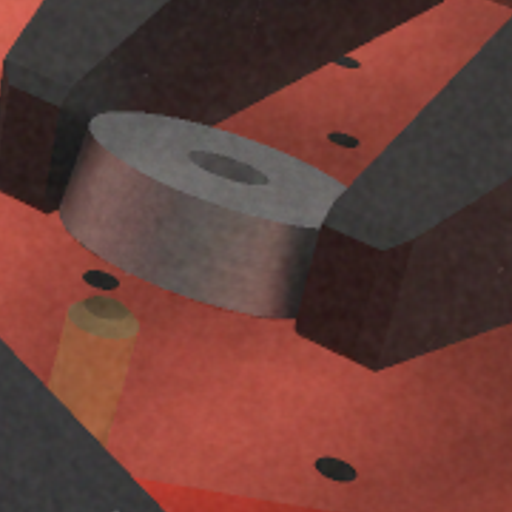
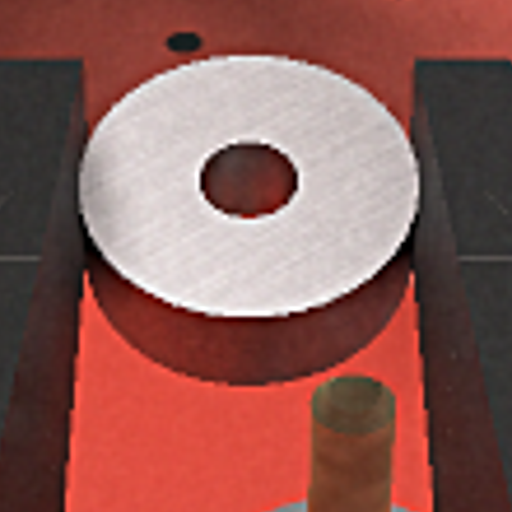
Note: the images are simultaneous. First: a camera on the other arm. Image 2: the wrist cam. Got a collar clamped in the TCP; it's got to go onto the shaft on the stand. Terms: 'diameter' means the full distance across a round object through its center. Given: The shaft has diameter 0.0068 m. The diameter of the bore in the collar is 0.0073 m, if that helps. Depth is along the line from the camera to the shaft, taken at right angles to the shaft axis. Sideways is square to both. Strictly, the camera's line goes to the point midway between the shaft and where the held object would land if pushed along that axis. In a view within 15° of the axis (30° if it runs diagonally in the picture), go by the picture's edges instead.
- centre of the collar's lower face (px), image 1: (193, 256)
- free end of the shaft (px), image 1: (106, 308)
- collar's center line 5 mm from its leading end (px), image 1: (212, 206)
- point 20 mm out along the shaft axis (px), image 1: (156, 124)
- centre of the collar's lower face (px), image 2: (249, 253)
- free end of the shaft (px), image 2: (354, 392)
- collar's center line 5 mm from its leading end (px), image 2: (248, 212)
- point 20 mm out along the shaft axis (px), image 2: (362, 194)
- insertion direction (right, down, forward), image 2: [0.00, 0.78, 0.63]
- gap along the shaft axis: 11.2 mm
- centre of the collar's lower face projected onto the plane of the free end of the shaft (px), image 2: (249, 360)
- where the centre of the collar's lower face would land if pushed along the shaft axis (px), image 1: (163, 360)
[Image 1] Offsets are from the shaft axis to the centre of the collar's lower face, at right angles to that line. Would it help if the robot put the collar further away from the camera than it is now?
Yes
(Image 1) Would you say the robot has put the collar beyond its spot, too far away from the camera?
No
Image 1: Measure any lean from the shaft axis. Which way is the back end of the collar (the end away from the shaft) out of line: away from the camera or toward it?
Away from the camera
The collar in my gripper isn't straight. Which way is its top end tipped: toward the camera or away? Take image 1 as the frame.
Away from the camera.
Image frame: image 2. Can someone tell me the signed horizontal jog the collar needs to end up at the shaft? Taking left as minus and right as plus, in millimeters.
+8.4 mm
